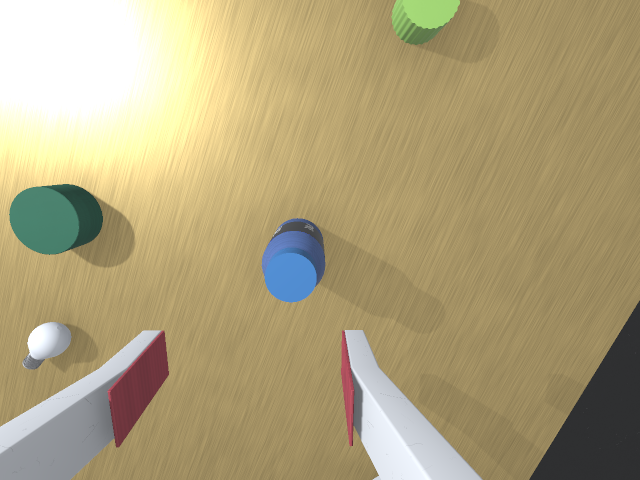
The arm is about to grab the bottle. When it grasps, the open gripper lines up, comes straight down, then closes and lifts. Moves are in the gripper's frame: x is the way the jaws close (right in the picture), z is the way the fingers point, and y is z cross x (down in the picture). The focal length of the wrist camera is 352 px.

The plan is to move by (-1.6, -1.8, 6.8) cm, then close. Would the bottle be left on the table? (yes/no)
yes

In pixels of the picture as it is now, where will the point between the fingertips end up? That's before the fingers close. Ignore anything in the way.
(245, 264)

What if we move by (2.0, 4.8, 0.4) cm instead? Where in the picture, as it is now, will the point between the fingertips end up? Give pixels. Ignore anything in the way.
(303, 441)

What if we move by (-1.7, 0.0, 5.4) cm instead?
(241, 302)

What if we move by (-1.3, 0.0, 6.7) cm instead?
(252, 293)

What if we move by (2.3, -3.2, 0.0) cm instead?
(308, 279)

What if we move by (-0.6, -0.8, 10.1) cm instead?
(270, 264)

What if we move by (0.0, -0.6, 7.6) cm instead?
(274, 278)

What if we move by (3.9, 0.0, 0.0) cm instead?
(348, 352)

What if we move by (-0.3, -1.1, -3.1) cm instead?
(227, 371)
